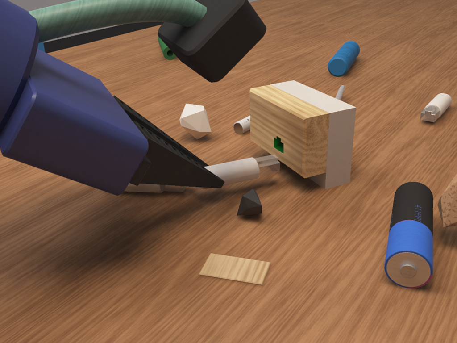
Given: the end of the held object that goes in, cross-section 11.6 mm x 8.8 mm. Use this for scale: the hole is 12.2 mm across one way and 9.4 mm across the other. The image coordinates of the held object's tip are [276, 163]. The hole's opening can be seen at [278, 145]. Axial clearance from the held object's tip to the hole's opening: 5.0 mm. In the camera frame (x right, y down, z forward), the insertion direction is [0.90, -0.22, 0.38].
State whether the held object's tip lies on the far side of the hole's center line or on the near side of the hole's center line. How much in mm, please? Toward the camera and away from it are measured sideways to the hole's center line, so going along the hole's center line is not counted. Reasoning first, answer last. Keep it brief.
Tip at [276, 163], hole at [278, 145]
Gap along the axis ≈ 5.0 mm
Pushed straight in, it lands at [282, 161]
Its miss has a component of 0.0 px to the near side
Scale that way ≈ 0.74 px/mm
Offset = 0.0 / 0.74 = 0.0 mm
Answer: 0.0 mm
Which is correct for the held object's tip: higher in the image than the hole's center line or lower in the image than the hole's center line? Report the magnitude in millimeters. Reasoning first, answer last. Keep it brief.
Tip at [276, 163], hole at [278, 145]
Gap along the axis ≈ 5.0 mm
Pushed straight in, it lands at [282, 161]
Its miss has a component of 16.8 px toward the bottom of the picture
Scale that way ≈ 1.53 px/mm
Offset = 16.8 / 1.53 = 11.0 mm
Answer: 11.0 mm lower
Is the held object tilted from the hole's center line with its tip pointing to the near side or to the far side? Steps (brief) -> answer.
Tip at [276, 163]
30 mm back along its center line: [233, 172]
If it were straight, that would be at [235, 173]
The difference has a component of 1.2 px to the far side
At about 0.62 px/mm, that's 1.2 / 0.62 = 1.9 mm
Its rear end leans asin(1.9 / 30) = 4° that way, so its tip points to the near side
Answer: near side
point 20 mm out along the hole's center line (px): [251, 151]
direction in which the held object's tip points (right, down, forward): [0.93, -0.19, 0.32]
